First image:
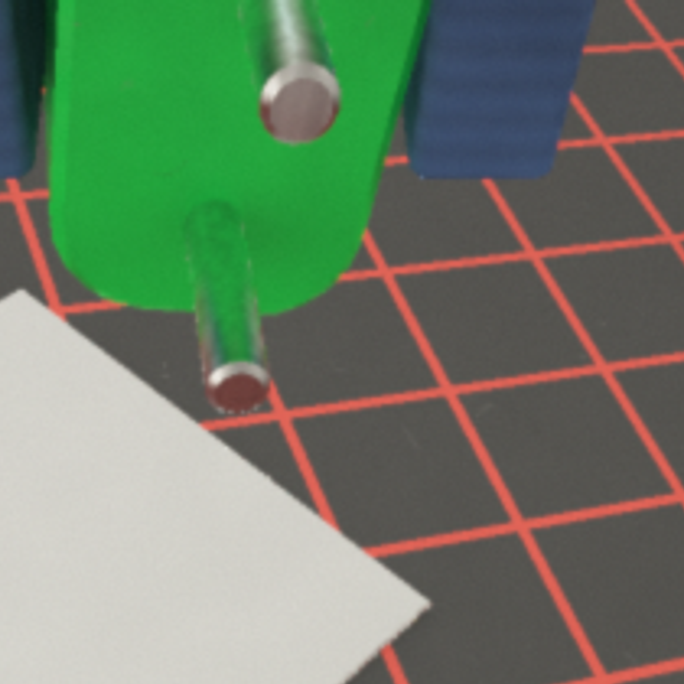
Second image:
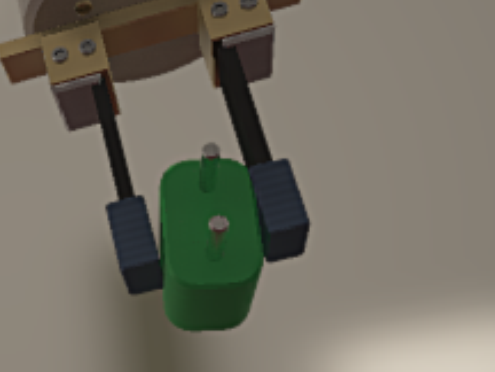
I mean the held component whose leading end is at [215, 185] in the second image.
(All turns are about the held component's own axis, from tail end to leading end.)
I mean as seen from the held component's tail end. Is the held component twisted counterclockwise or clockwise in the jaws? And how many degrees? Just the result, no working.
9° counterclockwise
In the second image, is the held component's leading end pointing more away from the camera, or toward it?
Toward
